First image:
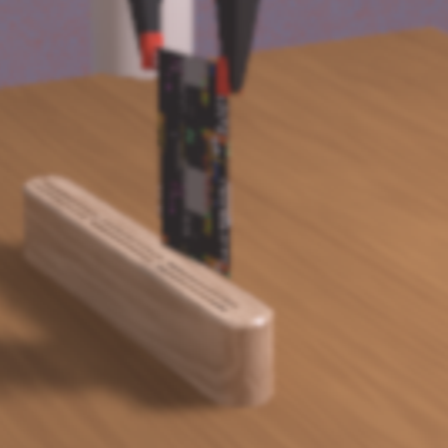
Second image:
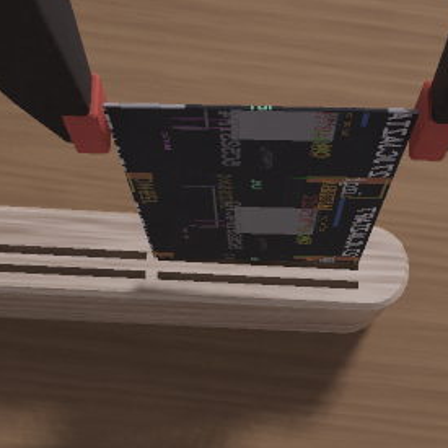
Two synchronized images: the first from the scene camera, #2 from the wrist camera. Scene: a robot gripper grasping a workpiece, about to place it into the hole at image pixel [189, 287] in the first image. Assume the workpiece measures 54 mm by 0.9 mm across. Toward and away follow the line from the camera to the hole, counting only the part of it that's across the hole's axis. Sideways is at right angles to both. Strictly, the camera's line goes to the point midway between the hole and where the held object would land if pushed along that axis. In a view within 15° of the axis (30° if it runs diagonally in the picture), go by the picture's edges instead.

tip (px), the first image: [194, 261]
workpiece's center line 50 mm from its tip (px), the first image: [192, 142]
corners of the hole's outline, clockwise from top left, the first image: [153, 265], [158, 264], [228, 310], [223, 311]
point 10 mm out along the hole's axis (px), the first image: [189, 264]
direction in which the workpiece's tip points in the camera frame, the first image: [0.01, 0.98, 0.21]
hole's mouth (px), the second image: [258, 280]
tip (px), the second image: [256, 258]
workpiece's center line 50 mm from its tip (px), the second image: [258, 187]
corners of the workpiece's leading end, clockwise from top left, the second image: [159, 254], [353, 259], [353, 262], [159, 258]
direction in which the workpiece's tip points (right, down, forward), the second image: [0.02, 0.20, 0.98]
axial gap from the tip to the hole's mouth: 9.8 mm
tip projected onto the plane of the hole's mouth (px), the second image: [252, 268]
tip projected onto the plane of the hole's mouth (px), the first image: [194, 283]
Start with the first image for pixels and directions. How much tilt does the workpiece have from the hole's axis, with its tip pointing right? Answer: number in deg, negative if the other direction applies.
1
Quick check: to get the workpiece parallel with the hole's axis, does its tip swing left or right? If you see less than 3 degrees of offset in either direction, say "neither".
neither
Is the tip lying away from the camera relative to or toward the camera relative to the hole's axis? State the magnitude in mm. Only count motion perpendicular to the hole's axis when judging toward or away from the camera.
away, 3.2 mm
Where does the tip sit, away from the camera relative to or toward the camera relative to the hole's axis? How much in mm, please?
away, 3.2 mm
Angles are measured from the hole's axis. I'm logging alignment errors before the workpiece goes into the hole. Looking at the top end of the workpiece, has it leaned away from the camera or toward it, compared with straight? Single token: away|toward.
away
